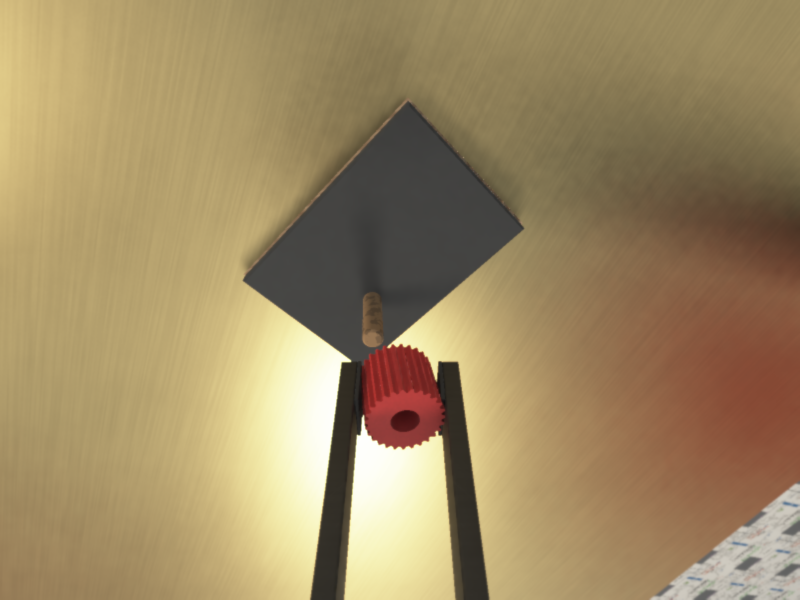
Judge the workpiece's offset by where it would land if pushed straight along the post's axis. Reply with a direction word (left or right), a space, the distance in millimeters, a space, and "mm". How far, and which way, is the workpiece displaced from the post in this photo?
right 7.4 mm
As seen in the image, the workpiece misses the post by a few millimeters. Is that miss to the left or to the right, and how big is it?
To the right, 7.4 mm
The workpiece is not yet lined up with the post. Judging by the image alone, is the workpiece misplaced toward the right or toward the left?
Toward the right
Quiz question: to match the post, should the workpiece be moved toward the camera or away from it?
Away from it
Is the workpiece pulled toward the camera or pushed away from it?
pulled
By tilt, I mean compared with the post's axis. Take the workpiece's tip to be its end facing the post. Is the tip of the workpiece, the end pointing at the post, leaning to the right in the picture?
No
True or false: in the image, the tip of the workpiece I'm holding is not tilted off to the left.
False
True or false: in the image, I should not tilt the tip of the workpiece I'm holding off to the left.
True
